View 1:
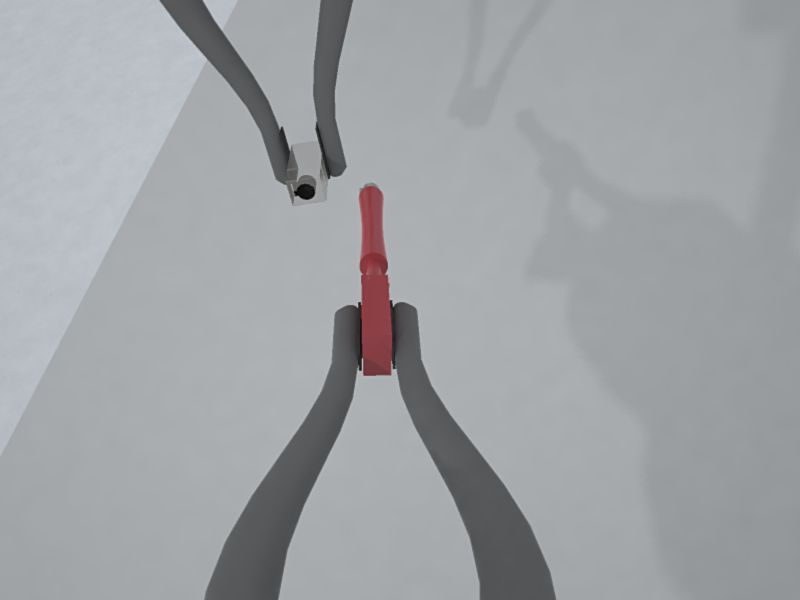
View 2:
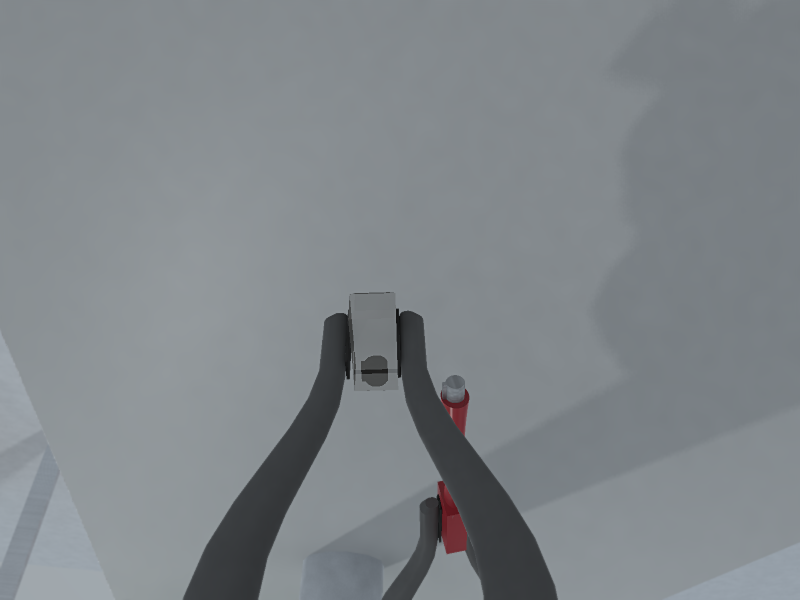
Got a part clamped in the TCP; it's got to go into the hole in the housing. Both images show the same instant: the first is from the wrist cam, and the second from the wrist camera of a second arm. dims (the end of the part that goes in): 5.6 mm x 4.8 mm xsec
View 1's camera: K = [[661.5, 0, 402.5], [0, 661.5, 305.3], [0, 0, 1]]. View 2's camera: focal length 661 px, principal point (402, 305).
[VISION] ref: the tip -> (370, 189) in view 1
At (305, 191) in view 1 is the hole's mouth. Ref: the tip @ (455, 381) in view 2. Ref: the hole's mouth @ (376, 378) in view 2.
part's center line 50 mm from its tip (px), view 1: (375, 301)
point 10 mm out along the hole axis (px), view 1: (303, 210)
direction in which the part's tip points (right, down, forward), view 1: [-0.06, -0.65, 0.76]
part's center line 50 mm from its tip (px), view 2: (452, 501)
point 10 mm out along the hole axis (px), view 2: (378, 406)
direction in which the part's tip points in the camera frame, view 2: [-0.03, -0.77, -0.63]
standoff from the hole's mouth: 3.0 mm
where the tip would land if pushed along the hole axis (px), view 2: (455, 373)
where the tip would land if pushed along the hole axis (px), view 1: (370, 184)

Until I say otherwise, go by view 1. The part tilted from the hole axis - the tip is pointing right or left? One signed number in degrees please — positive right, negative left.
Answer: -1

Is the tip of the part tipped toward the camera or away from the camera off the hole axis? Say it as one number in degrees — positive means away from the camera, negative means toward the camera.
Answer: 1

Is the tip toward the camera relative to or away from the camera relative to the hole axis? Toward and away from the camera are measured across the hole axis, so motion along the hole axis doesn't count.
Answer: toward

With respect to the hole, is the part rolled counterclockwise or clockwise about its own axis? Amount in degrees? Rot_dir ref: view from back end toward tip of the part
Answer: clockwise, 10 degrees
